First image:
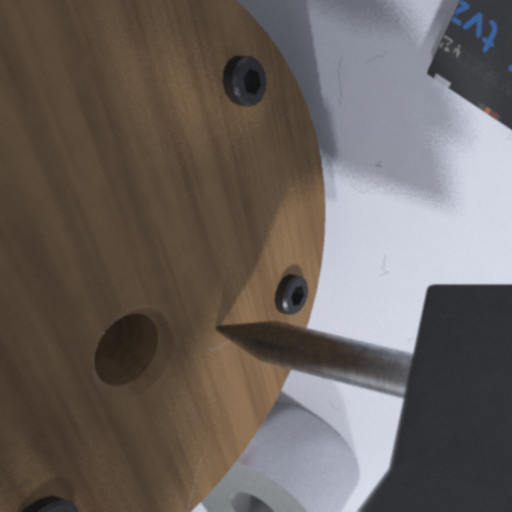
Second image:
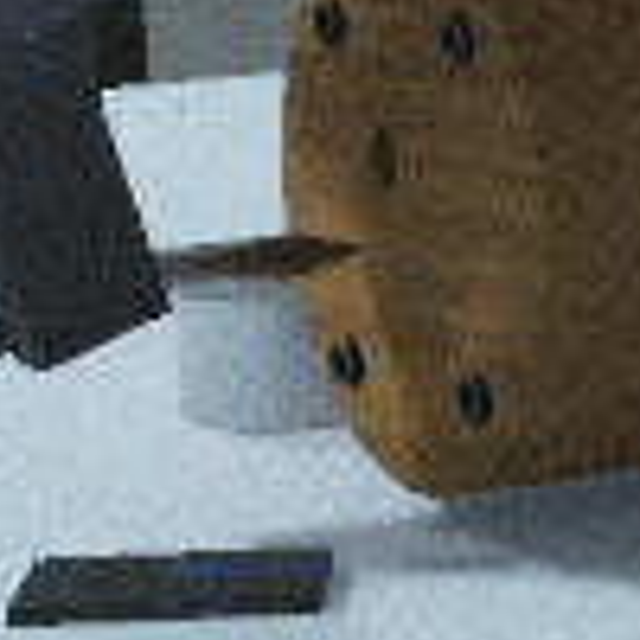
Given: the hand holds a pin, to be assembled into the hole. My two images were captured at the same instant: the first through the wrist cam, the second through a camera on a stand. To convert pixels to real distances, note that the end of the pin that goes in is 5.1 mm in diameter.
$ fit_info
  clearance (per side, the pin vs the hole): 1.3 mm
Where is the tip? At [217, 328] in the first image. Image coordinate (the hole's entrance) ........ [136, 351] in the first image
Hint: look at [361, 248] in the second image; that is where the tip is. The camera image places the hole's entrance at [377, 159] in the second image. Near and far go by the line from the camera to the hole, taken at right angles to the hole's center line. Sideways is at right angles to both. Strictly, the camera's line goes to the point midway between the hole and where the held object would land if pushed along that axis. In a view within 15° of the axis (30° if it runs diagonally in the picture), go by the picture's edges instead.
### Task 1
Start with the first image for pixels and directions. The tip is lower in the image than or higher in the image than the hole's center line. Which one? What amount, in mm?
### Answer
4.7 mm higher
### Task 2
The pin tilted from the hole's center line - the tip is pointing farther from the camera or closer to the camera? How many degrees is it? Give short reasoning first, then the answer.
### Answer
Tip at [217, 328]
20 mm back along its center line: [359, 363]
If it were straight, that would be at [359, 363]
The difference has a component of 0.0 px farther from the camera
At about 3.81 px/mm, that's 0.0 / 3.81 = 0.0 mm
Its back end leans asin(0.0 / 20) = 0° that way
Answer: 0°
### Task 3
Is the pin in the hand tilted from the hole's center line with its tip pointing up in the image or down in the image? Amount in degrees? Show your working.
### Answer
Tip at [217, 328]
20 mm back along its center line: [359, 363]
If it were straight, that would be at [359, 363]
The difference has a component of 0.0 px down in the image
At about 8.93 px/mm, that's 0.0 / 8.93 = 0.0 mm
Its back end leans asin(0.0 / 20) = 0° that way
Answer: 0°
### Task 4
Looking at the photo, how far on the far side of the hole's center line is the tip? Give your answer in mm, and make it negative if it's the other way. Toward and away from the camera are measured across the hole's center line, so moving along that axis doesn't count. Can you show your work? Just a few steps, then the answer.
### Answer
The first image: tip at [217, 328], hole at [136, 351]
The second image: tip at [361, 248], hole at [377, 159]
Let g be the gap along the axis, d the offset away from the first image's camera, and s the offset downward in the first image
s ≈ -4.7 mm
In the first image it looks 7.3 mm out along the axis: 0.73 g + 0.69 d + 0.03 s = 7.3
In the second image it looks 9.8 mm across the axis (down is positive): 0.55 d - 0.84 s = 9.8
Solving: g = 0.1 mm, d = 10.6 mm
Answer: +10.6
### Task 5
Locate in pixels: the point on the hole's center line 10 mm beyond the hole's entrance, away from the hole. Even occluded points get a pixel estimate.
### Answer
[213, 372]
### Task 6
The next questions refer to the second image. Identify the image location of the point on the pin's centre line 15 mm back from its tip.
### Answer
[240, 262]
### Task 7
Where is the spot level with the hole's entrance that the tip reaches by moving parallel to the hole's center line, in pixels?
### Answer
[362, 248]
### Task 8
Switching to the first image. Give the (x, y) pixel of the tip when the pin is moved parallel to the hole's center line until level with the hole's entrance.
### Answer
[216, 328]
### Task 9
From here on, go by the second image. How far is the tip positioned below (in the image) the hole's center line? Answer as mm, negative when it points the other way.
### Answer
+9.7
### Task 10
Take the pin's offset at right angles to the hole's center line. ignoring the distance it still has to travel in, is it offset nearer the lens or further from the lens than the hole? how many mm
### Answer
further from the lens, 6.5 mm
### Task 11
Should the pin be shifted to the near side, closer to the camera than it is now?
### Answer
Yes
